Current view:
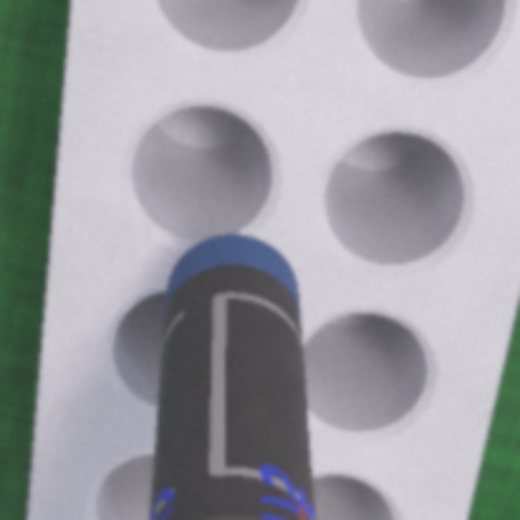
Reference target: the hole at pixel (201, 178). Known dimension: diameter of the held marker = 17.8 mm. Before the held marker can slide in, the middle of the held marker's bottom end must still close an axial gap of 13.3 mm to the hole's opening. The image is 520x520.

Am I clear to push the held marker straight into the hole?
Not yet. Shift the held marker 4 mm left and 11 mm closer to the camera. Then guide it straight in.
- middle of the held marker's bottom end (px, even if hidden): (232, 293)
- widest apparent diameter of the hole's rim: 142 px
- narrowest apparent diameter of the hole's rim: 135 px
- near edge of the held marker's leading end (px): (234, 238)
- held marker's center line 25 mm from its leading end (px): (232, 377)
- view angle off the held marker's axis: 24°
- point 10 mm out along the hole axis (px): (200, 205)
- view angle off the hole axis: 20°
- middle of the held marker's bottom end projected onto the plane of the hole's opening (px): (232, 254)
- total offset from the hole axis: 12 mm
